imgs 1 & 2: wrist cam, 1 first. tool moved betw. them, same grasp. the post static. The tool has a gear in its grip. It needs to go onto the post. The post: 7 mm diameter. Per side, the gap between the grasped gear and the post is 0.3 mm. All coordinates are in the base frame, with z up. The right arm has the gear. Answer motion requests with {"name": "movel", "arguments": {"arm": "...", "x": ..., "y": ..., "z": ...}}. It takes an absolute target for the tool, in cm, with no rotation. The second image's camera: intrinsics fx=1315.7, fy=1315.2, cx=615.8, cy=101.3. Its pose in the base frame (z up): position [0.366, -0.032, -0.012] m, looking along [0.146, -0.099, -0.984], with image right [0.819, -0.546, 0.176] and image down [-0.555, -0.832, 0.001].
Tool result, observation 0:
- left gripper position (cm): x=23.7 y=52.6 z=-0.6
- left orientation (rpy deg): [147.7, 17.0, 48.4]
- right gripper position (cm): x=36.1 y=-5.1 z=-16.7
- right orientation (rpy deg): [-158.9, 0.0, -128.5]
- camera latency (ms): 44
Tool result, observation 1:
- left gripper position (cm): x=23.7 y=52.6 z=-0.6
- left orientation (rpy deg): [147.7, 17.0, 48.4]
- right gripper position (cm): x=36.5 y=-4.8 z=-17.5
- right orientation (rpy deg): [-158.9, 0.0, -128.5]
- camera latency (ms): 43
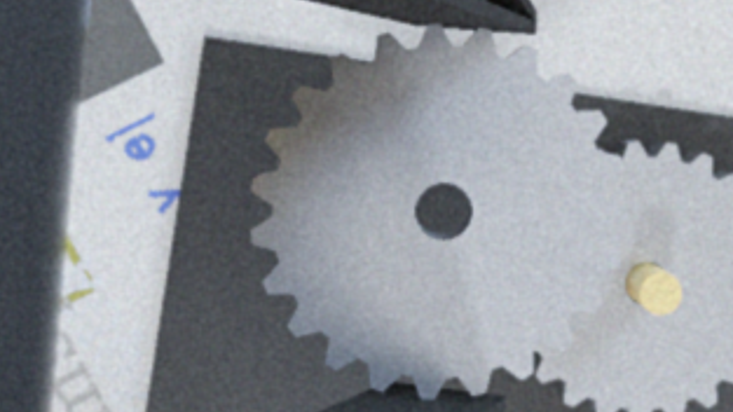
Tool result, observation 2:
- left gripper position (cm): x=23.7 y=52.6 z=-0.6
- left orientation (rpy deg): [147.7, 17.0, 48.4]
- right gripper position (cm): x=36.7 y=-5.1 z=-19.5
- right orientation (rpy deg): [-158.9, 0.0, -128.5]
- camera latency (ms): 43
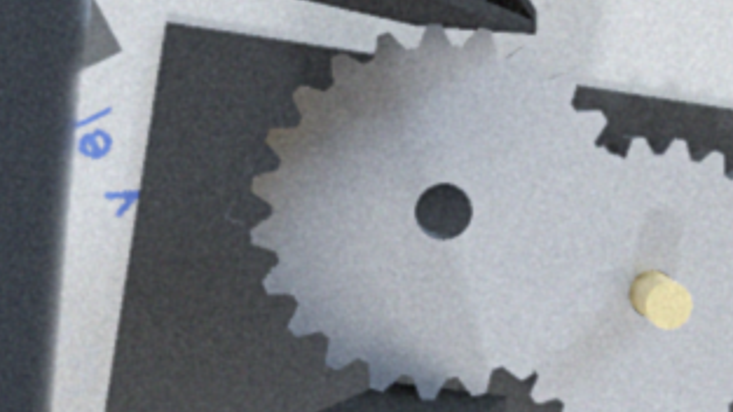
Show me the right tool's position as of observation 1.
x=36.5 y=-4.8 z=-17.5
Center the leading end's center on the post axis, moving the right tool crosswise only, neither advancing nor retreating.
{"name": "movel", "arguments": {"arm": "right", "x": 38.7, "y": -8.4, "z": -19.5}}
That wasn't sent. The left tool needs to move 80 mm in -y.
{"name": "movel", "arguments": {"arm": "left", "x": 23.7, "y": 44.6, "z": -0.6}}
